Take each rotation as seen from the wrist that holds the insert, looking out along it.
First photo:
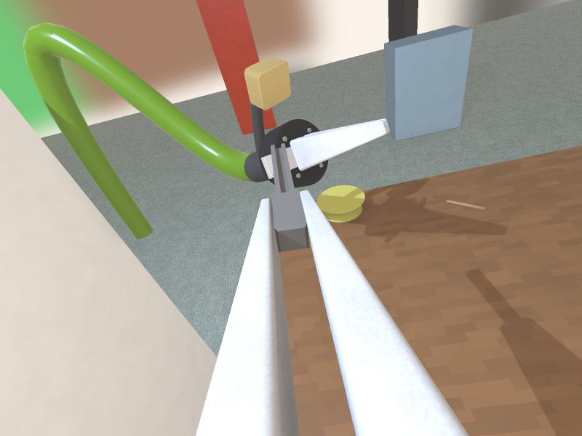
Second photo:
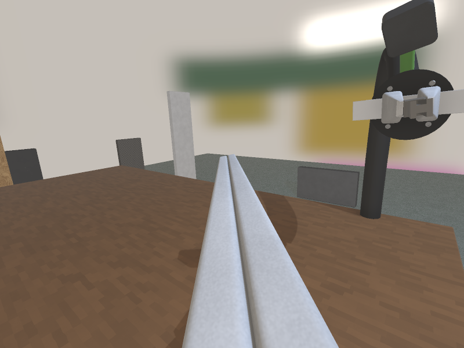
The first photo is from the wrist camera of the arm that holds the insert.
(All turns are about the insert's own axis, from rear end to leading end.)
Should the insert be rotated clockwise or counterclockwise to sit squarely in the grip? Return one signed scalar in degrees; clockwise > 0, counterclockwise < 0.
-4.2
